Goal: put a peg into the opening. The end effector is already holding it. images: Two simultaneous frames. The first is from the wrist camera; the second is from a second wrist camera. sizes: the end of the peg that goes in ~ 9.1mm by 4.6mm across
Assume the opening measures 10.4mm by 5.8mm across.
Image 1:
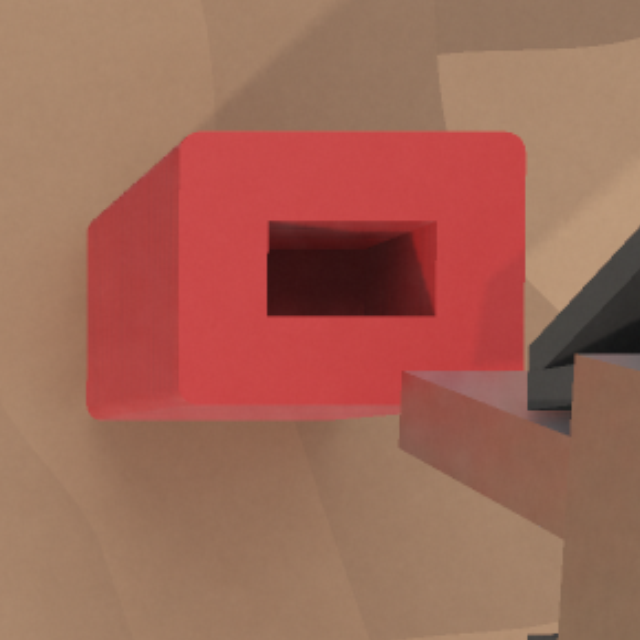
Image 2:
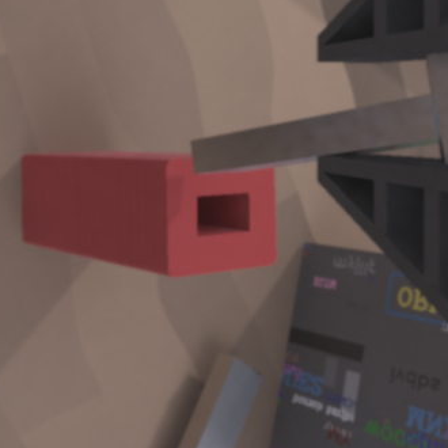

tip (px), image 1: [476, 408]
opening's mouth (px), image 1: [351, 268]
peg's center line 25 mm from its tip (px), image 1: [624, 469]
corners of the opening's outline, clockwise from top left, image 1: [267, 220], [436, 220], [435, 316], [267, 316]
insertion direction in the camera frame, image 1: [0.00, -0.03, 1.00]
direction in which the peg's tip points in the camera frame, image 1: [0.05, -0.17, 0.98]
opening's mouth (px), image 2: [223, 214]
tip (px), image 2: [214, 156]
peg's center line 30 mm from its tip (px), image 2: [413, 123]
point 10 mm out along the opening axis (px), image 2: [275, 220]
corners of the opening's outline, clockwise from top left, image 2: [196, 196], [249, 192], [250, 231], [197, 236]
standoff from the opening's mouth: 4.9 mm
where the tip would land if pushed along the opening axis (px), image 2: [190, 156]
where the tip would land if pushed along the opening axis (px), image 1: [450, 411]
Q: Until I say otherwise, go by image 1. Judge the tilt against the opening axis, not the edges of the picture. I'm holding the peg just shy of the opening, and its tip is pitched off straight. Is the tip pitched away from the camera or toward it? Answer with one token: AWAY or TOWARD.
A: AWAY
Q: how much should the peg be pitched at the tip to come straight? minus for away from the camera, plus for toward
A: +4.5°
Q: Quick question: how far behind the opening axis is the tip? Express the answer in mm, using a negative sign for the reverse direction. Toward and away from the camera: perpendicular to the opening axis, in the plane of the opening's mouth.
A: +4.2
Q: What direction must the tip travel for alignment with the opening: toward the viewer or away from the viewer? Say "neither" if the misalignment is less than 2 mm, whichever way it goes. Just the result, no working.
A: toward
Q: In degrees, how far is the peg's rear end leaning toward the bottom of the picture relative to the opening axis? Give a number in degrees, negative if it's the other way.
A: +7.3
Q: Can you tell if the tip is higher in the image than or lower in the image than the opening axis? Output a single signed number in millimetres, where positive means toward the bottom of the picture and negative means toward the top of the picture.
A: +9.8
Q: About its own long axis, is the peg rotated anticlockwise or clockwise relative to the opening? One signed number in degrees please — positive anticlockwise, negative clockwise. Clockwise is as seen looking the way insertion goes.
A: 0.0
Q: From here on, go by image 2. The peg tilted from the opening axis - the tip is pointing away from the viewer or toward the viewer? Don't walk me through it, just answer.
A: toward
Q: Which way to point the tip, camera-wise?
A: Away from the camera.
